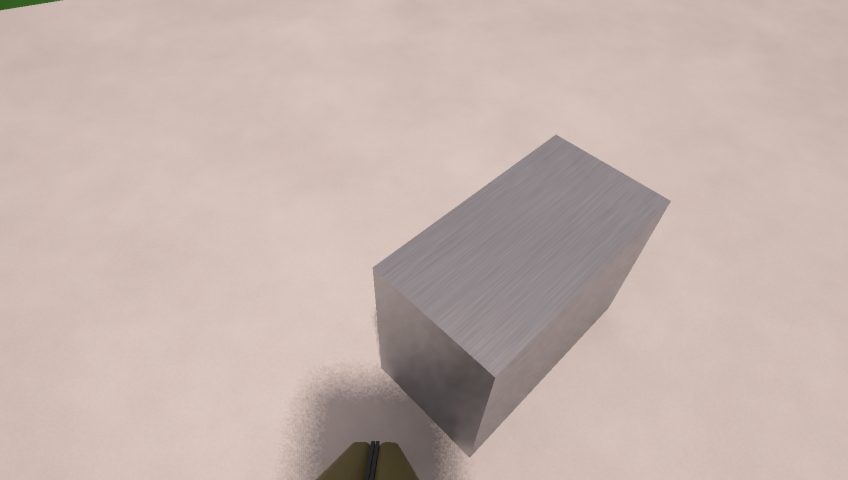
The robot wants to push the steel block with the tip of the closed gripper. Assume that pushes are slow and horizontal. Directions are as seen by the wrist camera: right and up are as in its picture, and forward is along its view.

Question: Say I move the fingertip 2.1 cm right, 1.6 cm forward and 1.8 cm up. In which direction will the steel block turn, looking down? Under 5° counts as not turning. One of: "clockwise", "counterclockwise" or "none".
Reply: none

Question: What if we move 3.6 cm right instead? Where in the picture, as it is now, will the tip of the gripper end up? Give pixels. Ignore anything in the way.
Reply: (502, 464)

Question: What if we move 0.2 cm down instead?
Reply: (375, 472)
